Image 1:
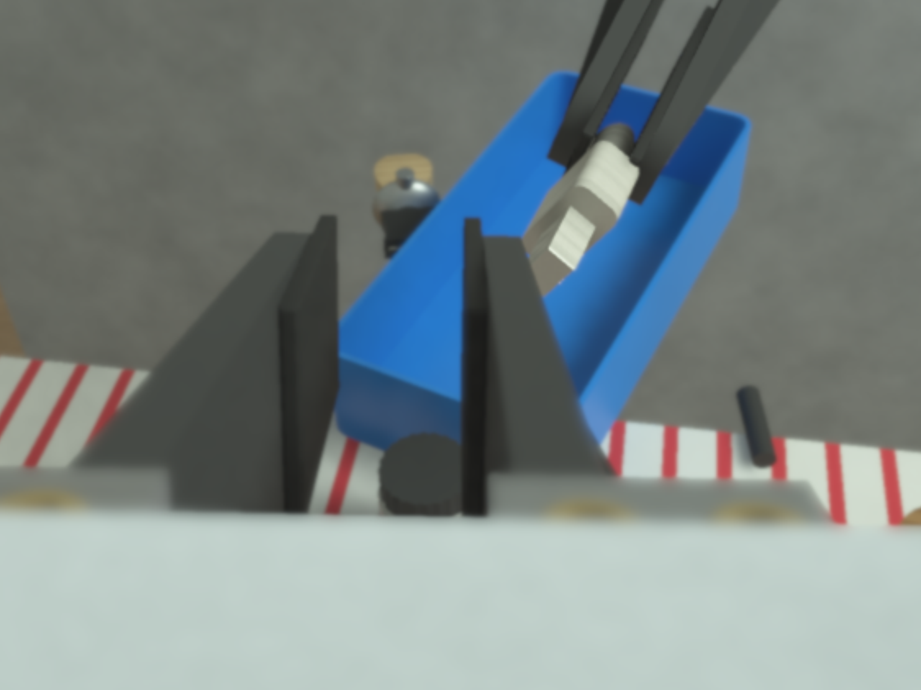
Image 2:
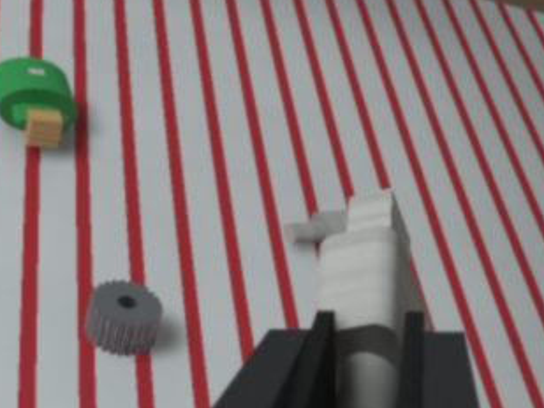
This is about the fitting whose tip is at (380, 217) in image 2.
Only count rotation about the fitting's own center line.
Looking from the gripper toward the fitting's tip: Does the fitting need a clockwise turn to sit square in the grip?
yes
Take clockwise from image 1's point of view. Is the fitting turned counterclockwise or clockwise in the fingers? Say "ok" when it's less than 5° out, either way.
clockwise
